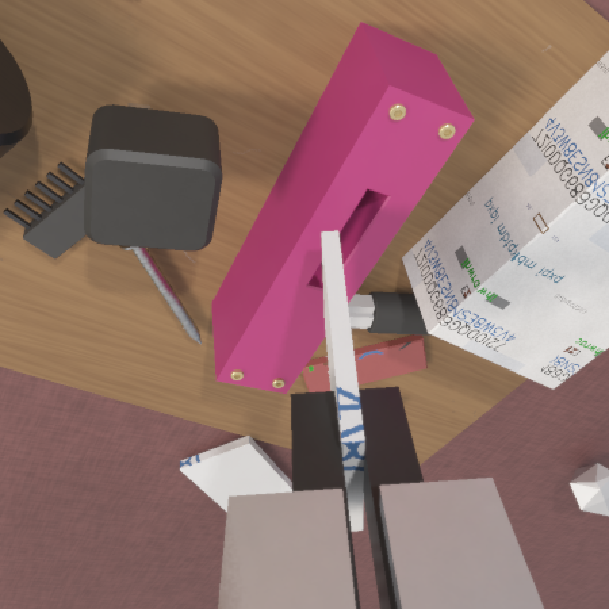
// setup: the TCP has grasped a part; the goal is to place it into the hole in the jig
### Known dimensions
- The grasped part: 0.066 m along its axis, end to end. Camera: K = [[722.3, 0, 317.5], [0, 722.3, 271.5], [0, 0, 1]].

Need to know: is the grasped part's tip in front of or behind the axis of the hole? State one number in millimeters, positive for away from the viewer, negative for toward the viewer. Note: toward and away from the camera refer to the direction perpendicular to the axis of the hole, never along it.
1.1
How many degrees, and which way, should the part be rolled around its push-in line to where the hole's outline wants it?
28° clockwise.
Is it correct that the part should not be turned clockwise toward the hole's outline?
No
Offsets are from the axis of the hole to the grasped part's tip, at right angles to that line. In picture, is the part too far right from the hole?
No
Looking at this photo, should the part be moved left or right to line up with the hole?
It should be moved right.
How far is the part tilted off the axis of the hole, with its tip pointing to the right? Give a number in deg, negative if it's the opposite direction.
5
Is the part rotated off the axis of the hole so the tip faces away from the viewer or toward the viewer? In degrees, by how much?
Away, 1 degree
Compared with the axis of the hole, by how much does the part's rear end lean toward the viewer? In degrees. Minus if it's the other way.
1
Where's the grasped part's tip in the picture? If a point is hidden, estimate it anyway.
(331, 280)
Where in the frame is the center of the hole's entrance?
(346, 243)
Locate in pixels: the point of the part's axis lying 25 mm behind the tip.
(338, 347)
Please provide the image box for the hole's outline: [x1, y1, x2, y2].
[308, 190, 388, 291]
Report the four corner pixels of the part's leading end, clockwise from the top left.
(321, 231), (338, 230), (340, 323), (324, 324)
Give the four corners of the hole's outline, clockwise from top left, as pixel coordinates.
(368, 190), (388, 197), (327, 291), (308, 286)
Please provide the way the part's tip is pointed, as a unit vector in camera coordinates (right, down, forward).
[-0.06, -0.68, 0.73]
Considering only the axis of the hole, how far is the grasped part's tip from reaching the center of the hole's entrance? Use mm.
12.2 mm
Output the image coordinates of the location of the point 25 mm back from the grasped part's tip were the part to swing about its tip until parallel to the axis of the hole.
(346, 346)
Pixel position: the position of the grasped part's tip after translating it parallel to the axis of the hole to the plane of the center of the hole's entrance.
(324, 252)
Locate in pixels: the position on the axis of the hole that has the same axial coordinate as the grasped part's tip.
(354, 271)
